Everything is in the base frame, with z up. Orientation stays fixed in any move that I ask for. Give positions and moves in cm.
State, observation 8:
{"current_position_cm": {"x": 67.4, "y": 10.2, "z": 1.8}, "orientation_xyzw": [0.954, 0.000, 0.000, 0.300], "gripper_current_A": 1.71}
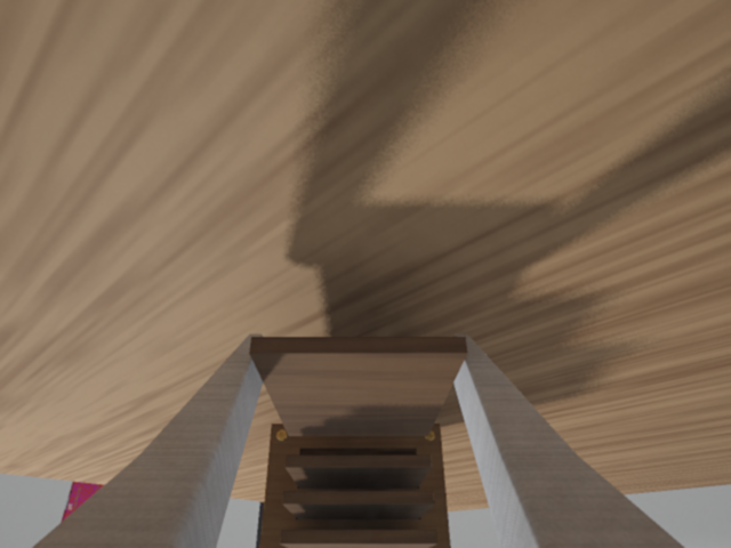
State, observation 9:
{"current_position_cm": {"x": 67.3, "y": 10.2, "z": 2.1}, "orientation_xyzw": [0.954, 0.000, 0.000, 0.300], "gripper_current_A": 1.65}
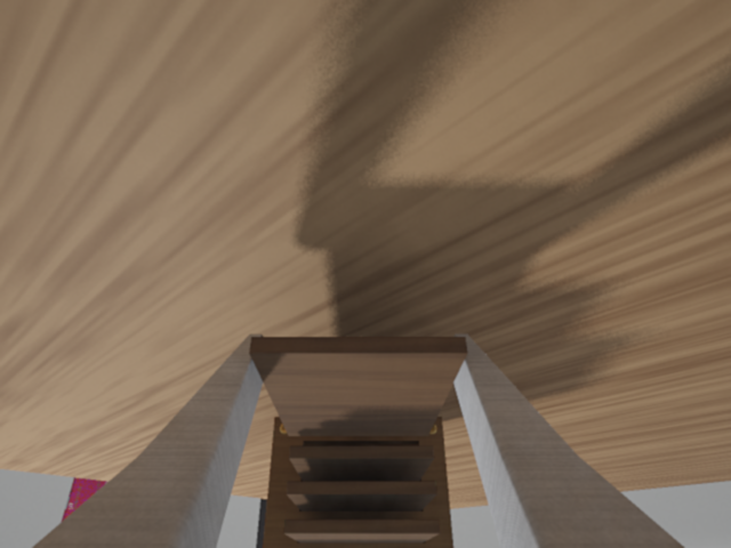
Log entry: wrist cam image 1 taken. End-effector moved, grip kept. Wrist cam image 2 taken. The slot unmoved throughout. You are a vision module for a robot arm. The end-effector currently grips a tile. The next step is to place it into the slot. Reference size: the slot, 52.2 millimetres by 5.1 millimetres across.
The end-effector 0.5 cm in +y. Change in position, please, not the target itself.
{"x": 0.0, "y": 0.5, "z": 0.0}
